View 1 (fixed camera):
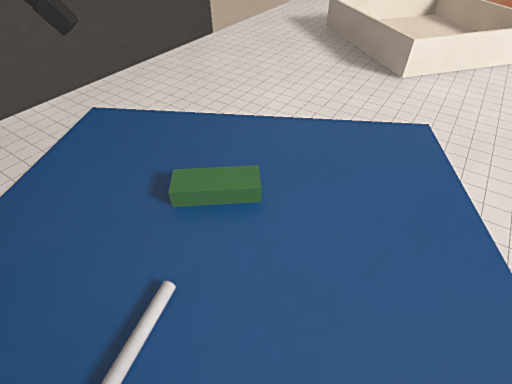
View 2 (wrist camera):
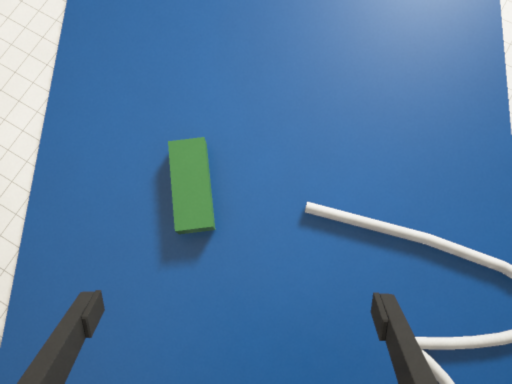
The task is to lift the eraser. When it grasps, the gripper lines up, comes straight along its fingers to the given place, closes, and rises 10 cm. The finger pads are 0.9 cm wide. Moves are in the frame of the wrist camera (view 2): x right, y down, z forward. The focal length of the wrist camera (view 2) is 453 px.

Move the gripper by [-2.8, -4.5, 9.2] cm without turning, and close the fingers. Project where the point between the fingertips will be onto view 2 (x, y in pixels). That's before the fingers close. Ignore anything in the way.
[193, 181]

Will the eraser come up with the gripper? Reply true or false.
true
